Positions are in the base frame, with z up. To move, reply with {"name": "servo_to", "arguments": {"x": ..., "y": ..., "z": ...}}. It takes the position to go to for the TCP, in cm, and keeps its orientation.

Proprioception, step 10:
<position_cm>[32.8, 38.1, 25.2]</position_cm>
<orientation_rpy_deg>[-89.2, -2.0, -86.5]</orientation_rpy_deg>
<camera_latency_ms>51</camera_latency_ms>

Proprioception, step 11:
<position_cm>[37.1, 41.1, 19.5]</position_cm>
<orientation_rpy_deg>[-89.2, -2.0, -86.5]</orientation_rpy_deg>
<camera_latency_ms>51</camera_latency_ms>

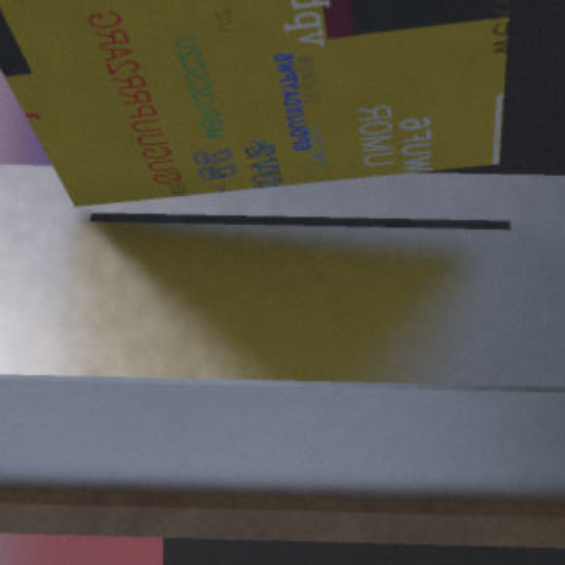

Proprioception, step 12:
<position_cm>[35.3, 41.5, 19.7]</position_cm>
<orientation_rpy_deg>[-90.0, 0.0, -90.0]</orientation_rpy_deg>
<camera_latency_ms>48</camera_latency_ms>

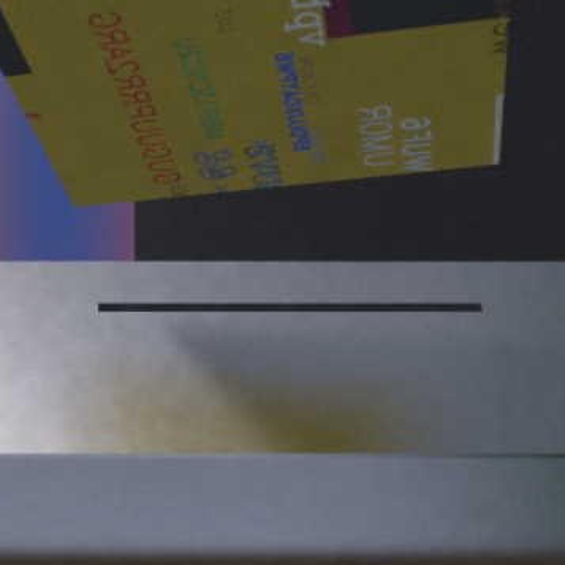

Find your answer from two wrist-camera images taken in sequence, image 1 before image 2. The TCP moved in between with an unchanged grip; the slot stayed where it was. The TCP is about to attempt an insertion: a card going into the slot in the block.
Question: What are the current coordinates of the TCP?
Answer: [35.3, 41.5, 19.7]
